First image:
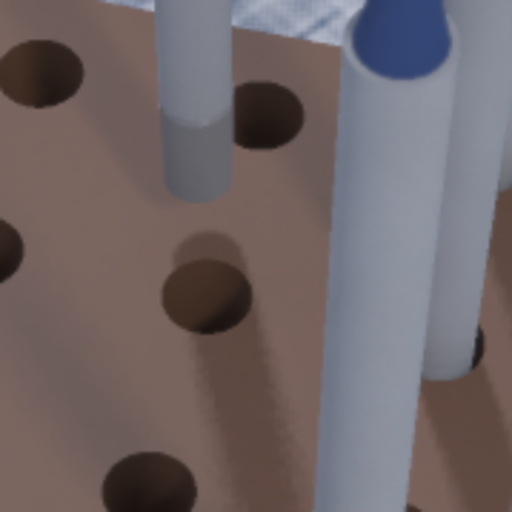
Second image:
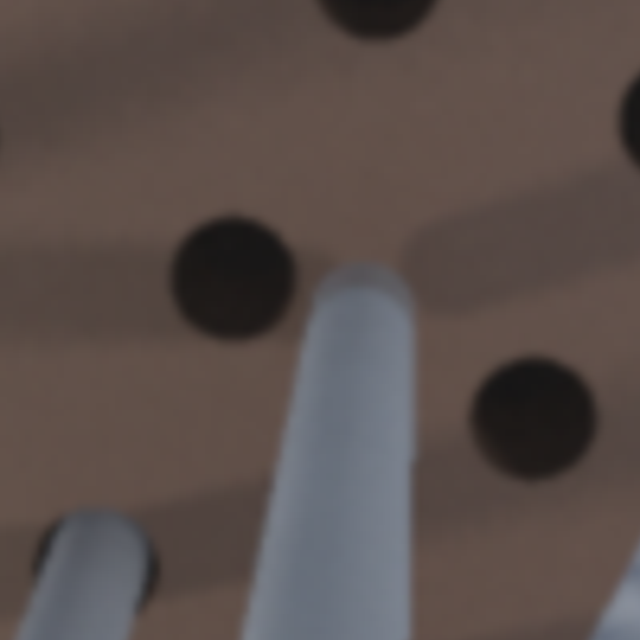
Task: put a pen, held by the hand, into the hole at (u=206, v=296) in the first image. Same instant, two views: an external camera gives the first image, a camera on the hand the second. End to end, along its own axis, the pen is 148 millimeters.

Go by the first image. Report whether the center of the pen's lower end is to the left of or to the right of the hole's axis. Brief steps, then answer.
Leading end at (198, 180), hole at (206, 296)
Gap along the axis ≈ 7.2 mm
Pushed straight in, it lands at (198, 221)
Its miss has a component of 7.7 px left
Scale that way ≈ 8.99 px/mm
Offset = 7.7 / 8.99 = 0.9 mm
Final answer: Left

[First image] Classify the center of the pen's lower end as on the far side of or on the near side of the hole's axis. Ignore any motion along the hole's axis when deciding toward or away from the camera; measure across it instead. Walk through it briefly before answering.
Leading end at (198, 180), hole at (206, 296)
Gap along the axis ≈ 7.2 mm
Pushed straight in, it lands at (198, 221)
Its miss has a component of 74.8 px to the far side
Scale that way ≈ 7.29 px/mm
Offset = 74.8 / 7.29 = 10.3 mm
Final answer: Far side

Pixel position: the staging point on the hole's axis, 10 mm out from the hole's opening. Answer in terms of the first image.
(206, 240)

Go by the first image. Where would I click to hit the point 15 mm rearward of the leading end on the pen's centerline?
(195, 90)

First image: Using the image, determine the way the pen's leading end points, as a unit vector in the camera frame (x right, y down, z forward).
[0.01, 0.43, 0.90]

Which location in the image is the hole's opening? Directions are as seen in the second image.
(233, 278)

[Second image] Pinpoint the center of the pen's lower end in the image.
(363, 310)

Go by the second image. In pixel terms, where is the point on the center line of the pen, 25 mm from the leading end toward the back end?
(356, 367)

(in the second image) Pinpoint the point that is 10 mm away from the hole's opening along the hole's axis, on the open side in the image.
(227, 300)

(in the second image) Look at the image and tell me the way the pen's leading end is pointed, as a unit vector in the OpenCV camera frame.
[0.09, -0.20, 0.98]

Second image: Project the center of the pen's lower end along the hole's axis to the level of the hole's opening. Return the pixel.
(363, 294)

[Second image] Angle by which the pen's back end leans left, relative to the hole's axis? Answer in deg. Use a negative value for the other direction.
1

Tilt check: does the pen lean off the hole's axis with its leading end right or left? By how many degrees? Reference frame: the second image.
1° right

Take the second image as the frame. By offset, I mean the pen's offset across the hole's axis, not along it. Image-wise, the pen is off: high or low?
Low
